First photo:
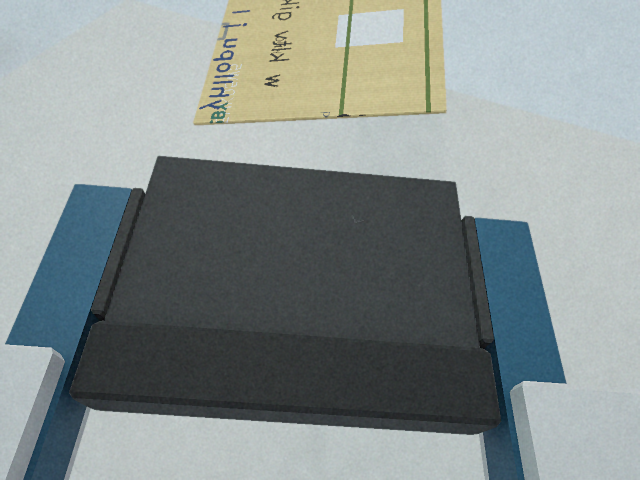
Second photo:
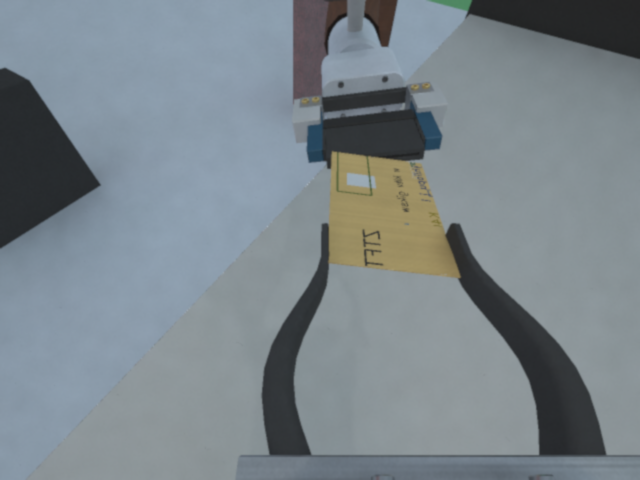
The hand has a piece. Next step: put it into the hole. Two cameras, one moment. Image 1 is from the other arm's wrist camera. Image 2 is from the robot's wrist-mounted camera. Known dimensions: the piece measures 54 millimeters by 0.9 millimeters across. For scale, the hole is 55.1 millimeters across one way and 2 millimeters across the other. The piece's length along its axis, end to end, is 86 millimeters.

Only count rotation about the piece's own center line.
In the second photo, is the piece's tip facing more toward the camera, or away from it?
Away
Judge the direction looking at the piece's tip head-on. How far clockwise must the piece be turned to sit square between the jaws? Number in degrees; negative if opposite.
7
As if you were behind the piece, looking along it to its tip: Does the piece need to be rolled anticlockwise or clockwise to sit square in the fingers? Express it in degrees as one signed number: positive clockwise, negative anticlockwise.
-7
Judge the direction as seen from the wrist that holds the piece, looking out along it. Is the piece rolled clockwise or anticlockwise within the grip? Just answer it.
Clockwise
